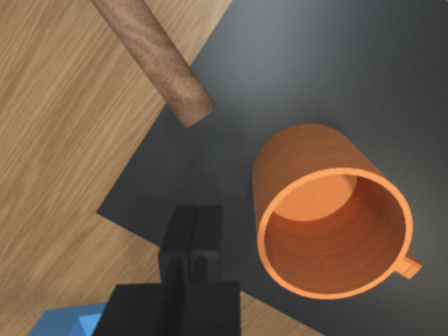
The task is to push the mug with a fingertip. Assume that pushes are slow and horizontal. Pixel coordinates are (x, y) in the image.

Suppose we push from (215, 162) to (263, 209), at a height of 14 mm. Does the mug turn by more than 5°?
Yes
